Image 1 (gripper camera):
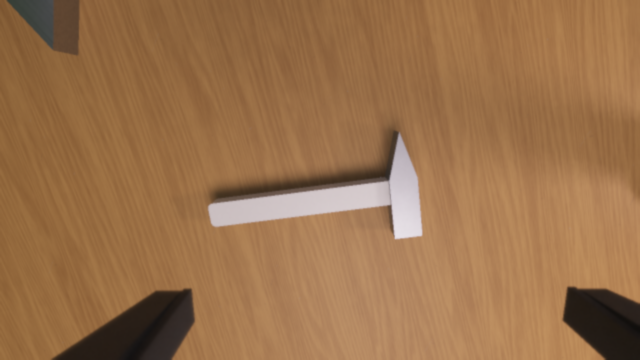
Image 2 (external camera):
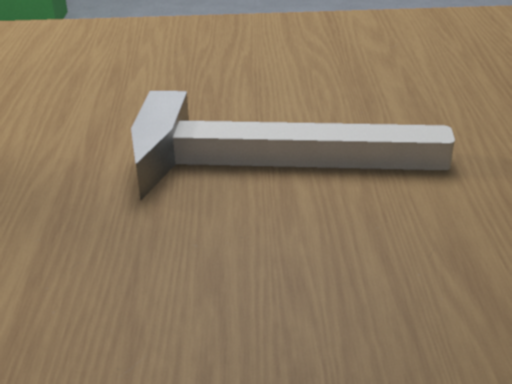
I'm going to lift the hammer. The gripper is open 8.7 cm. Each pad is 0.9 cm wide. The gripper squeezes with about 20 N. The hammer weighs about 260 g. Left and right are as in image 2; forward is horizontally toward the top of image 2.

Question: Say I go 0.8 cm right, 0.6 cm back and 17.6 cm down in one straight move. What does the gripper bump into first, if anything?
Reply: Nothing
